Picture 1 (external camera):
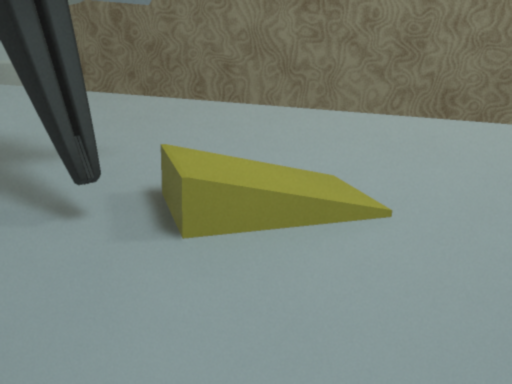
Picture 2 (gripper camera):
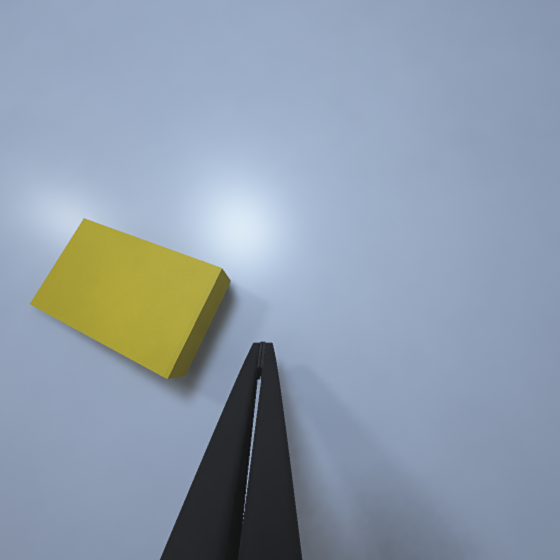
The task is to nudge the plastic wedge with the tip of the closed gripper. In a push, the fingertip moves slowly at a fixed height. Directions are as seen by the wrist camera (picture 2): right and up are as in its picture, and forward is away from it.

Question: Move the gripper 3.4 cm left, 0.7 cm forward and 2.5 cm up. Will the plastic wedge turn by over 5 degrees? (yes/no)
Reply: yes
